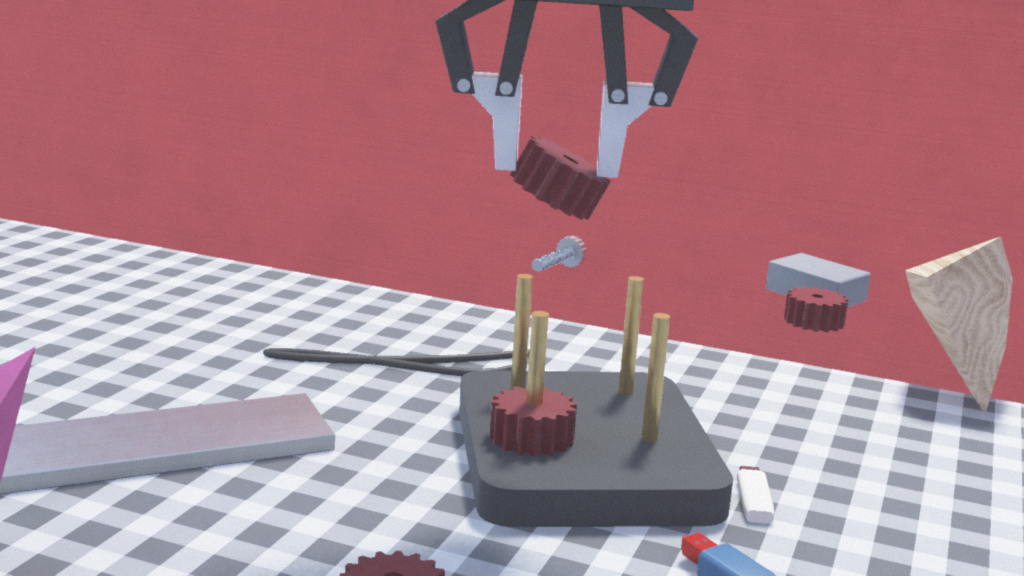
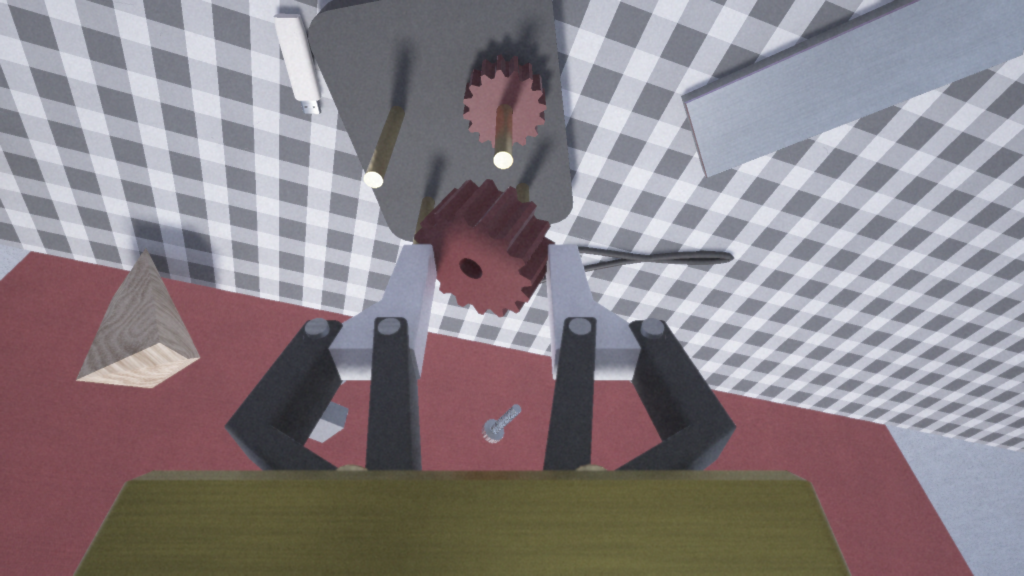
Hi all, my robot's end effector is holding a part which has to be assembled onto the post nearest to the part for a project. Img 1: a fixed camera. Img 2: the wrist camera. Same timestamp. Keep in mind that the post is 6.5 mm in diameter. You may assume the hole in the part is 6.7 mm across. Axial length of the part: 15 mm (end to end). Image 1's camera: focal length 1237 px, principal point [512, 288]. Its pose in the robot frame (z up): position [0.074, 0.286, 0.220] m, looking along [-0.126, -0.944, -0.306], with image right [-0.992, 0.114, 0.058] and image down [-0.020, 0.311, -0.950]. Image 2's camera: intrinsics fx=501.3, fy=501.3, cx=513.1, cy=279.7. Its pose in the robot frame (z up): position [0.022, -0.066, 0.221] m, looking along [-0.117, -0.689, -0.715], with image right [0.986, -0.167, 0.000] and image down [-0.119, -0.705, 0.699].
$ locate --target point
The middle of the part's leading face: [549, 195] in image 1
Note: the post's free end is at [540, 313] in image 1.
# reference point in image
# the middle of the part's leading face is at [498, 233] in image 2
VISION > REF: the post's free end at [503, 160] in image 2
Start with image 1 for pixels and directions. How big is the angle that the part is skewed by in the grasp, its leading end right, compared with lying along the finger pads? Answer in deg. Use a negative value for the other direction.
-26
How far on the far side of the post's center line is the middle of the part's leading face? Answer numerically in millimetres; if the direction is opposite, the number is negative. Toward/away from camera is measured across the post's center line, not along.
-6
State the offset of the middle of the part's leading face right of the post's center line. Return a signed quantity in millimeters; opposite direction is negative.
0
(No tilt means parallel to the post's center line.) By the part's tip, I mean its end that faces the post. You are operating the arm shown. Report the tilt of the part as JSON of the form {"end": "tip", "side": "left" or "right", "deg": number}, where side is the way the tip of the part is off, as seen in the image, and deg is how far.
{"end": "tip", "side": "left", "deg": 26}
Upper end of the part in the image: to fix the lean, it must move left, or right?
left
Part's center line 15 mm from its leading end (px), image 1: [570, 160]
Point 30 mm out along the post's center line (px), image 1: [545, 238]
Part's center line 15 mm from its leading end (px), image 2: [471, 267]
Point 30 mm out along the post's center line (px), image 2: [501, 212]
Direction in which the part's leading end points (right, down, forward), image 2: [0.43, -0.64, 0.64]
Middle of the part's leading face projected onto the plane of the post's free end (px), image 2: [501, 143]
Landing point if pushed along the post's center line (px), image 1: [541, 319]
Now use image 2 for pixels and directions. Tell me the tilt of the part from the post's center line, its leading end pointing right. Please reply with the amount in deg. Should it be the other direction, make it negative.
26
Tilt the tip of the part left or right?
Left
